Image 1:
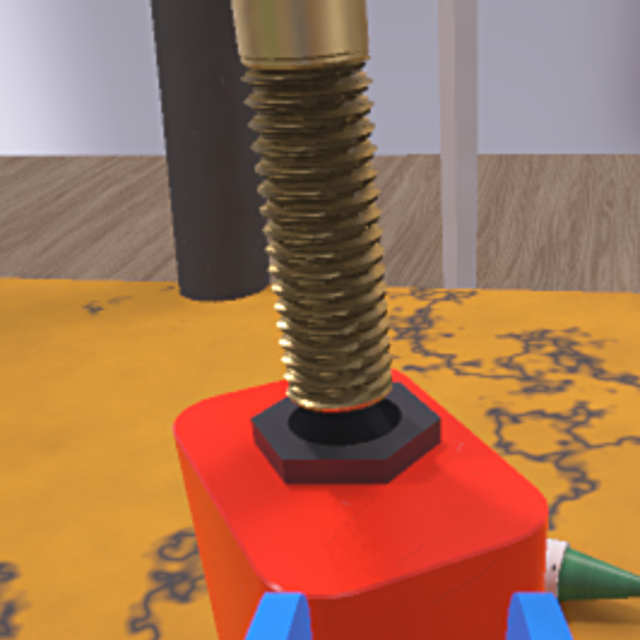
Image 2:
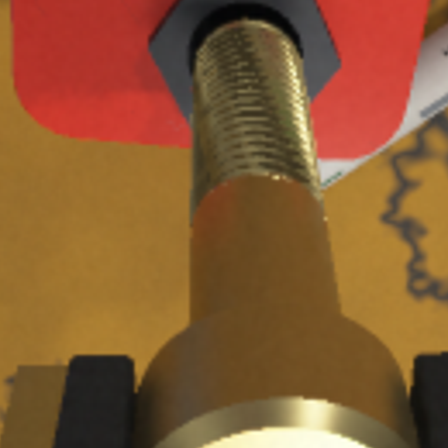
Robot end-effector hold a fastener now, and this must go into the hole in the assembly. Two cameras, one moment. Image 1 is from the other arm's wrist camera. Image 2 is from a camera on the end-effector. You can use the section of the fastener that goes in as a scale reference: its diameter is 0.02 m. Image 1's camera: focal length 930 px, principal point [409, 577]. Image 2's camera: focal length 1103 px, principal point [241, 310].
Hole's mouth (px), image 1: [344, 417]
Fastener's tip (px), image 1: [340, 390]
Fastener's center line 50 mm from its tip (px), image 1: [308, 86]
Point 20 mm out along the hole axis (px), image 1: [335, 314]
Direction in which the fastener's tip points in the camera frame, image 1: [0.05, 0.80, 0.59]
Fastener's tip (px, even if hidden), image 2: [247, 69]
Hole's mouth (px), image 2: [245, 57]
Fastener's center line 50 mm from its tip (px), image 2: [257, 215]
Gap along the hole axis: 5.6 mm
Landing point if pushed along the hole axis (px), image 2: [246, 56]
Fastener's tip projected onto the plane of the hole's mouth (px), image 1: [343, 417]
